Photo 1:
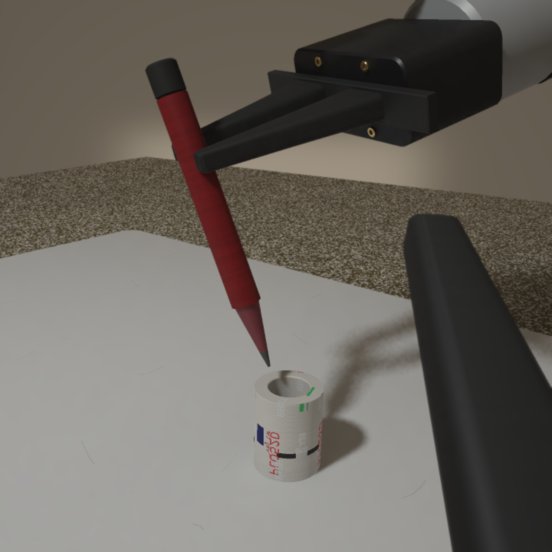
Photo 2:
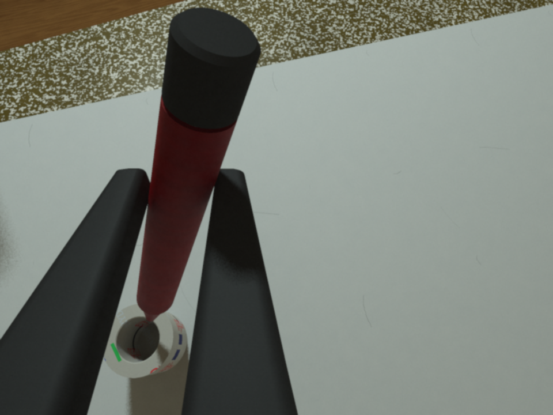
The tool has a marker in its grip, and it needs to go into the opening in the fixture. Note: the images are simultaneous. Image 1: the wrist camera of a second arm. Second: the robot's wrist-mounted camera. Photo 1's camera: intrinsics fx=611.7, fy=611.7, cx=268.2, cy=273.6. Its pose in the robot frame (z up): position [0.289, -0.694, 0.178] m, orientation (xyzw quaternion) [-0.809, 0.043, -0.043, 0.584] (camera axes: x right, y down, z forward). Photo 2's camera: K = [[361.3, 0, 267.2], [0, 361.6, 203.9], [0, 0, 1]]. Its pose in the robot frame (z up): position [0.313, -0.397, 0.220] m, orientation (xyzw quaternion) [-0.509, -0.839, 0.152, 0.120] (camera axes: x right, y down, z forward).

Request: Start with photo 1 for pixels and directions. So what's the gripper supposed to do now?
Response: Tilt the marker's rear end 20° right and 6° to the near side, pivoting on its leading end. Shift the marker 9.5 mm right. Then push it straight in.
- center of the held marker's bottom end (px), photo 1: (269, 366)
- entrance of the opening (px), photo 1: (289, 386)
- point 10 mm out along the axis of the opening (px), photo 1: (289, 366)
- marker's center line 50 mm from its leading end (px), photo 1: (232, 265)
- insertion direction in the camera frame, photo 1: [-0.02, 0.95, 0.31]
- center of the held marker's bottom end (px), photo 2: (149, 322)
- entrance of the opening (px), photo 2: (137, 339)
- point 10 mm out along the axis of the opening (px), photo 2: (131, 338)
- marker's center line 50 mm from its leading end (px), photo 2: (160, 277)
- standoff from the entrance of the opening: 9.1 mm
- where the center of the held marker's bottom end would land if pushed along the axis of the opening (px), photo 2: (154, 323)
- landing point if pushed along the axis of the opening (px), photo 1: (268, 384)
